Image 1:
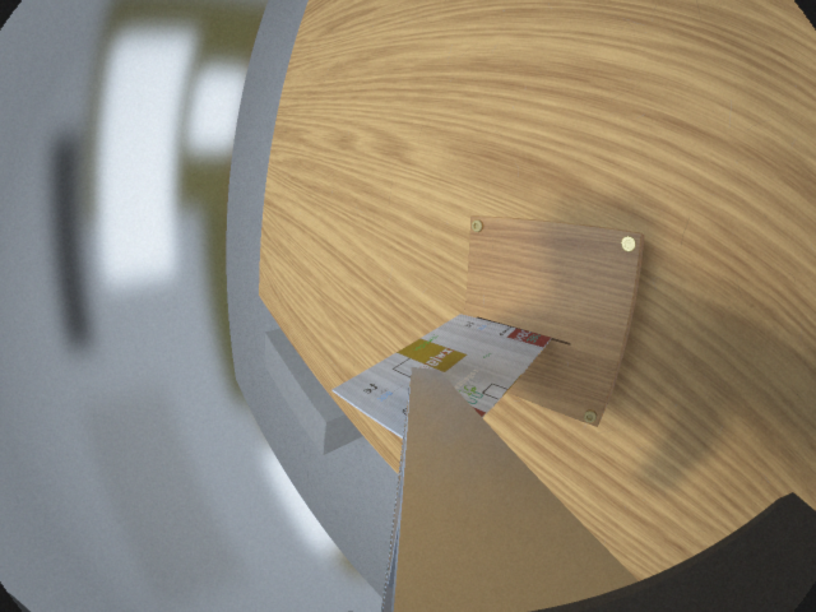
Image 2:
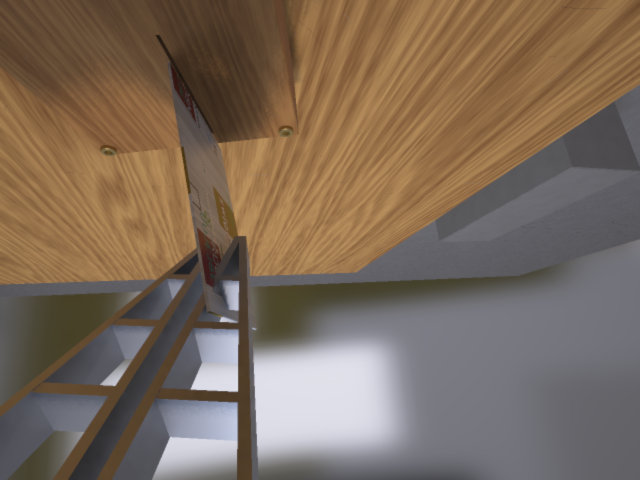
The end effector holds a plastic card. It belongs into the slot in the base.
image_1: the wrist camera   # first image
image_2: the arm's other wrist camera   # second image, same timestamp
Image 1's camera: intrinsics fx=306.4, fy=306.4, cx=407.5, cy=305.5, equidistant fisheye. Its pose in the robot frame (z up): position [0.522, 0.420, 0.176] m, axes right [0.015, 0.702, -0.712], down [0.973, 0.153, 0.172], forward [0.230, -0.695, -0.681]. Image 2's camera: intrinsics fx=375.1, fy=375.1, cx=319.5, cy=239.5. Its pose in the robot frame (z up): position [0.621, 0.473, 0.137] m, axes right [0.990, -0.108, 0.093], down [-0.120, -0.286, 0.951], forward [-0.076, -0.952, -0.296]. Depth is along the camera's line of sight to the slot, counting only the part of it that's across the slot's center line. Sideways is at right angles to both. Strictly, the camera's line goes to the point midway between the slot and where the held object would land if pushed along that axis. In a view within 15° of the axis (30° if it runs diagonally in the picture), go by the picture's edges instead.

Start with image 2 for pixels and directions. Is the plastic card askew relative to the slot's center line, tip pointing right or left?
Left

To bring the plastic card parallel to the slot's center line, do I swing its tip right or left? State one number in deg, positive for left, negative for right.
-8

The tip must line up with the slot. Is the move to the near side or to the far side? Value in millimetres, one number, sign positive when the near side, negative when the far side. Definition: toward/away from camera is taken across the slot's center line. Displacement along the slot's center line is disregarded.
9

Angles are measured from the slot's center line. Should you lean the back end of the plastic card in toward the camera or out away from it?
away

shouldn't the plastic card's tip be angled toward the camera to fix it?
yes

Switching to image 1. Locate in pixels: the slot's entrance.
(520, 329)

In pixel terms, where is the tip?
(502, 325)

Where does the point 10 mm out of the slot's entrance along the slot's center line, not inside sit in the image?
(511, 334)

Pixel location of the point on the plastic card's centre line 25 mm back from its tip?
(477, 346)

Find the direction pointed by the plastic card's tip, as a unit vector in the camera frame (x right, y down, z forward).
[0.69, -0.33, 0.64]

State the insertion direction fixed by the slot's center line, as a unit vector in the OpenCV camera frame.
[0.71, -0.17, 0.68]

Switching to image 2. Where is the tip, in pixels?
(198, 112)

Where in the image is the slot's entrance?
(190, 93)

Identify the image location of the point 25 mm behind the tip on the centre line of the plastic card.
(208, 165)

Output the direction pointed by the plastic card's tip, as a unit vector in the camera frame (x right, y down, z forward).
[-0.25, -0.91, 0.32]

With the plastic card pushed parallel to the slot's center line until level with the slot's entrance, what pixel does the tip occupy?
(198, 109)

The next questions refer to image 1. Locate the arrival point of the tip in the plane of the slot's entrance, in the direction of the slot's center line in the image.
(504, 324)

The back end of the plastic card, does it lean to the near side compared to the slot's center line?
No

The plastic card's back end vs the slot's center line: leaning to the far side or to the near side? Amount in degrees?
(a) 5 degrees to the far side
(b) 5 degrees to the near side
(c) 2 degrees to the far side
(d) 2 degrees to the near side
a
